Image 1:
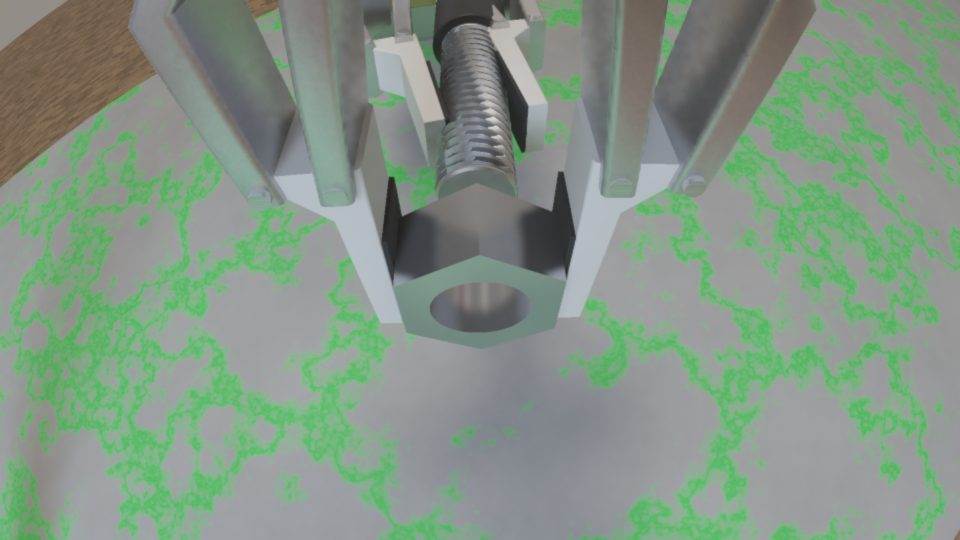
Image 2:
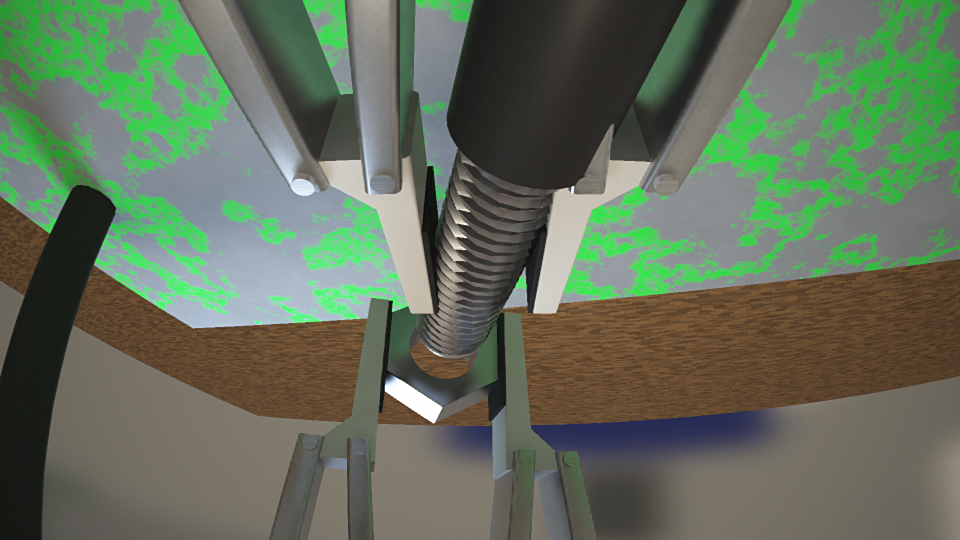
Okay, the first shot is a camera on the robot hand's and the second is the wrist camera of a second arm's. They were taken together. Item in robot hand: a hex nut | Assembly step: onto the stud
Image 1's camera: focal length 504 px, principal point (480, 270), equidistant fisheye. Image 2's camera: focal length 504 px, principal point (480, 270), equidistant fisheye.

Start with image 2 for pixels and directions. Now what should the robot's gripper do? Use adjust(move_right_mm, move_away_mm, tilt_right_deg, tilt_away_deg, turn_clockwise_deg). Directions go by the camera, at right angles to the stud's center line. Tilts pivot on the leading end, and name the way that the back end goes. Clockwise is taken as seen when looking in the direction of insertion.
adjust(0.1, 0.0, 0, 0, 0)
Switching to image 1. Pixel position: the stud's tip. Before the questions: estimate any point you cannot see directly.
(476, 197)
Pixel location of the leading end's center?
(477, 241)
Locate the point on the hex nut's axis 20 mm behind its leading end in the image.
(480, 308)
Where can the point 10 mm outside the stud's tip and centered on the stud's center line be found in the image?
(477, 225)
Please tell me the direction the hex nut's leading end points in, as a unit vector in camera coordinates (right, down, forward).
[-0.03, -0.83, 0.56]
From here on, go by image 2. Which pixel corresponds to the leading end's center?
(444, 346)
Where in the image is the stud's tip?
(451, 326)
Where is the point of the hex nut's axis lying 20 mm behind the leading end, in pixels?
(436, 367)
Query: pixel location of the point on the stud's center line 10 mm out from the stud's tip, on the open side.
(447, 339)
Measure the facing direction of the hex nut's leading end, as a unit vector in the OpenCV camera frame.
[0.21, -0.54, -0.82]
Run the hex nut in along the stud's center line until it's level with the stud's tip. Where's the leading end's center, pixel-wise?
(451, 326)
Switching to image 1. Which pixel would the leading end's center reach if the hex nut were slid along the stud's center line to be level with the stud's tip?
(476, 197)
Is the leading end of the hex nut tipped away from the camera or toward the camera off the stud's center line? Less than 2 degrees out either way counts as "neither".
neither
